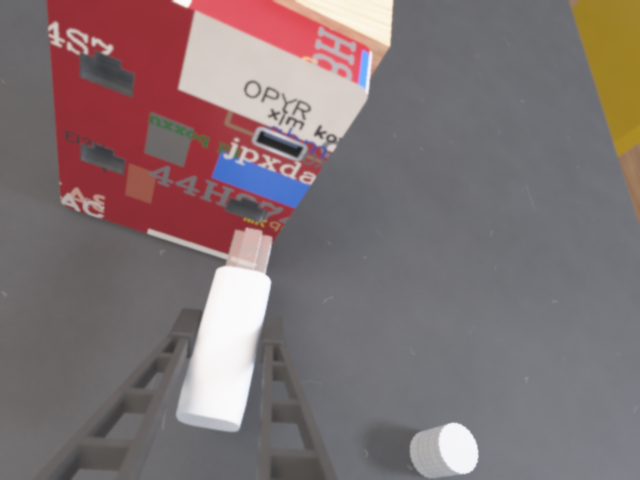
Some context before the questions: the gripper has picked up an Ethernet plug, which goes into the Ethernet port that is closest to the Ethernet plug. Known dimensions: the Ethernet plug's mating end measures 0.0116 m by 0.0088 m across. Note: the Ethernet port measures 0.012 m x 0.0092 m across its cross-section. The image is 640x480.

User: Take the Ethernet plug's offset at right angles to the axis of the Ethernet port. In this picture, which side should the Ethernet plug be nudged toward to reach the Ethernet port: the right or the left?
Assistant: It should be nudged toward the left.
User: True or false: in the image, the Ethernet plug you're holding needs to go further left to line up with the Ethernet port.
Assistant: True
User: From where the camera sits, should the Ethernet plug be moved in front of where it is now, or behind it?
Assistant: in front
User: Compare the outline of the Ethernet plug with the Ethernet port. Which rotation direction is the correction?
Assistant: Clockwise
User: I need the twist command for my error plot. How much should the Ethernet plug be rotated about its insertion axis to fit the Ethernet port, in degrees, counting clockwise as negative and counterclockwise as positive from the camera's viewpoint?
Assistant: -15°
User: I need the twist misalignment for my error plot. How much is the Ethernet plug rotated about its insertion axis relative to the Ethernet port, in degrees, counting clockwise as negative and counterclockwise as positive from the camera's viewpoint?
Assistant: 15°
